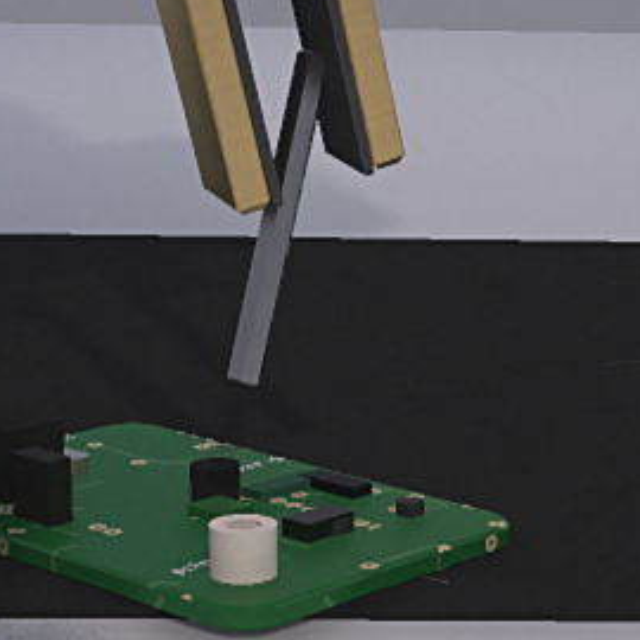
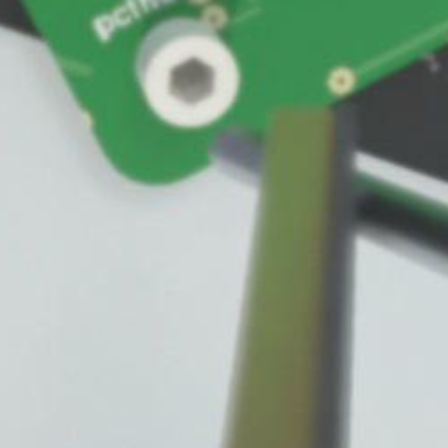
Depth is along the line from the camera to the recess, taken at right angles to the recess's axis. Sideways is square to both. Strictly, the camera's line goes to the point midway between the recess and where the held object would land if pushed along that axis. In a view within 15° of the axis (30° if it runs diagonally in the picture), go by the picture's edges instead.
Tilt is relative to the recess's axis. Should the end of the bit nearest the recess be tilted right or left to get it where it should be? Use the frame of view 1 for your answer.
right

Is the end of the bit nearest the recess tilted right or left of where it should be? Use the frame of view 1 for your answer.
left

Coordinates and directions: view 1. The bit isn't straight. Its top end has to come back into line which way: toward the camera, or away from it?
toward

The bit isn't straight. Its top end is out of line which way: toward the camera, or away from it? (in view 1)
away

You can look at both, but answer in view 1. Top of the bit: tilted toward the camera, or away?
Away
